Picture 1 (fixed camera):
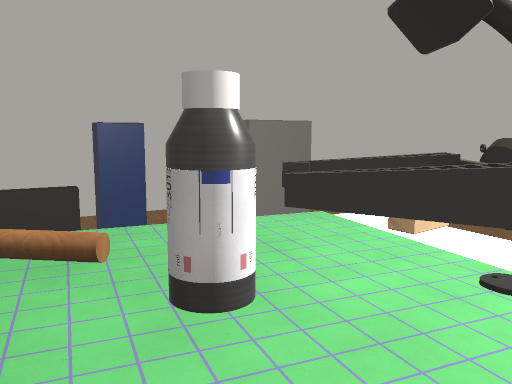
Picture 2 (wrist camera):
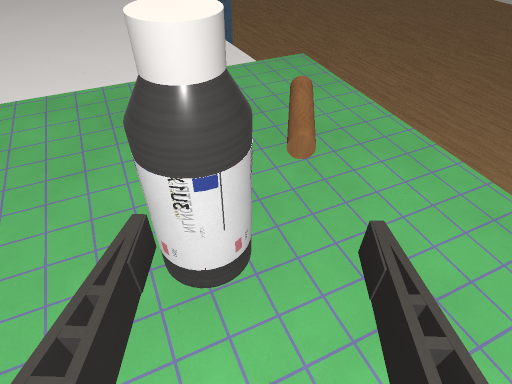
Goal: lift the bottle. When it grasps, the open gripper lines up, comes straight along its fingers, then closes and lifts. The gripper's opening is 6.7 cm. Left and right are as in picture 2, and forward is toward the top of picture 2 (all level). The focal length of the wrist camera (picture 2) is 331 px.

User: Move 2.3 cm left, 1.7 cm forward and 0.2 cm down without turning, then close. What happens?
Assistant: A finger catches its edge, and pushes it aside.

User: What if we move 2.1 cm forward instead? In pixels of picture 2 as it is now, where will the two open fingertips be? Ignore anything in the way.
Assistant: (165, 186) and (349, 191)

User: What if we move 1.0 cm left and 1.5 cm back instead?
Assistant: (105, 272) and (341, 279)

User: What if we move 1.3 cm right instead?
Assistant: (193, 231) and (405, 237)

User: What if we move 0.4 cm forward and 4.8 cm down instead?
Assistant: (176, 297) and (334, 302)

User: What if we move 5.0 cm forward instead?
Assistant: (177, 140) and (334, 144)

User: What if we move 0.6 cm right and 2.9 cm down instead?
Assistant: (182, 281) and (360, 286)
